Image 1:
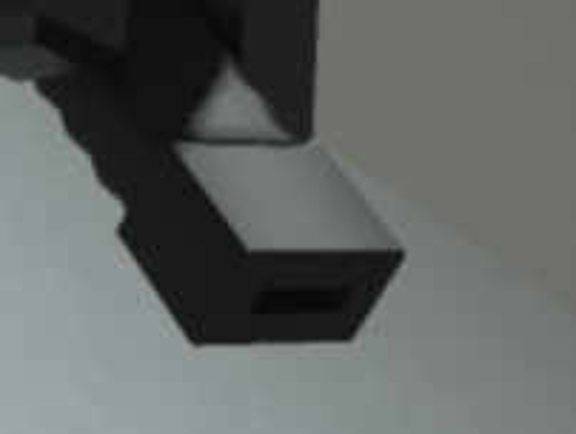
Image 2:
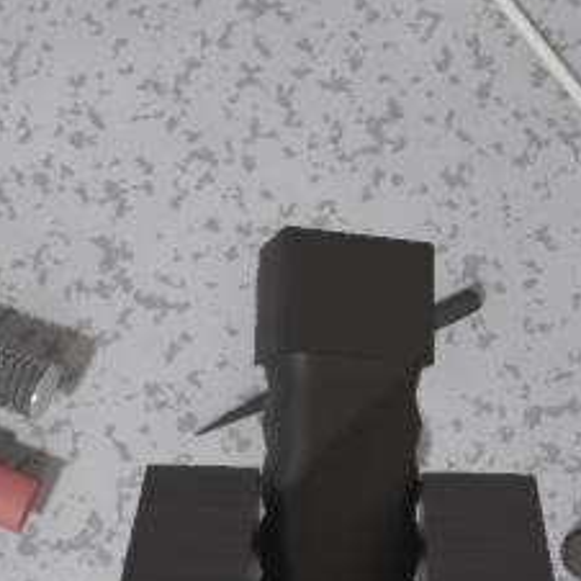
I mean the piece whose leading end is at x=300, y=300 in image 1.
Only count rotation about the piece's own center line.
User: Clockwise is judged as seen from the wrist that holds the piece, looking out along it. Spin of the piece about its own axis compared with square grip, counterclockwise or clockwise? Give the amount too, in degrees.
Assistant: clockwise, 19°
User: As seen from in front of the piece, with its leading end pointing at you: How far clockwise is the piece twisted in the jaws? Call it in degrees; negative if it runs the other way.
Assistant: -19
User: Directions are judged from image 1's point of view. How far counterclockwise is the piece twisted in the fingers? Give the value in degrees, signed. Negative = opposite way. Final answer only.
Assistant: 19
